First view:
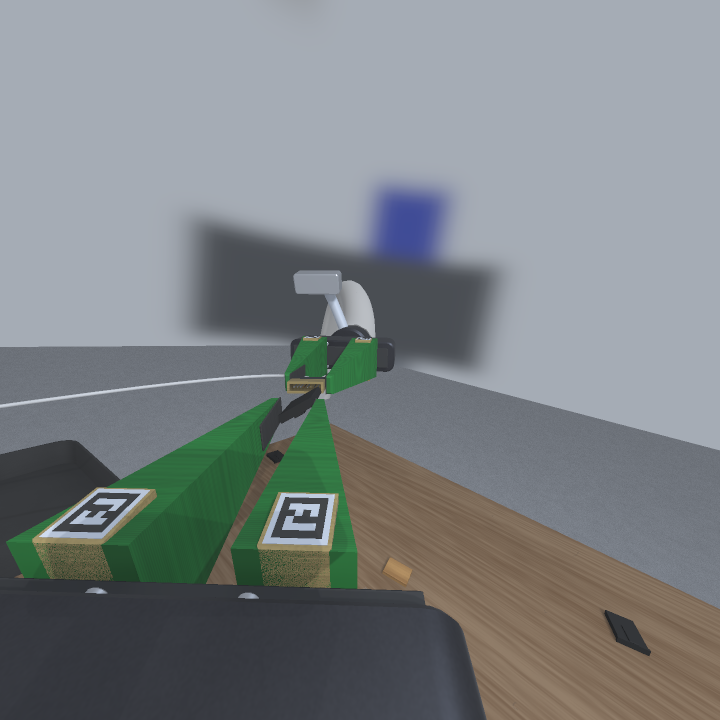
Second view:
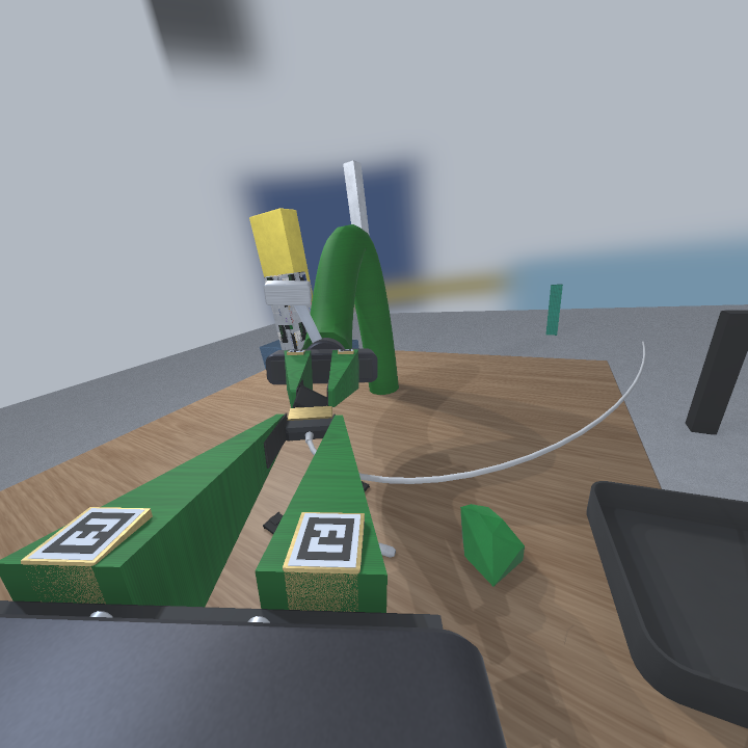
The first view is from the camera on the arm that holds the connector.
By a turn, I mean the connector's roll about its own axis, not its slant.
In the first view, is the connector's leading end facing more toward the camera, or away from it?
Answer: away
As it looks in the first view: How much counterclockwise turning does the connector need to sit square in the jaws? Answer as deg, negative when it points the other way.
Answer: -31
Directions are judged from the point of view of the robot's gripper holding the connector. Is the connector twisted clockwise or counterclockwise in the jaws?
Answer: counterclockwise
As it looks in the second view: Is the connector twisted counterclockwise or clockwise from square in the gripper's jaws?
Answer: clockwise
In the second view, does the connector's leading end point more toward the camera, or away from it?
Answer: toward
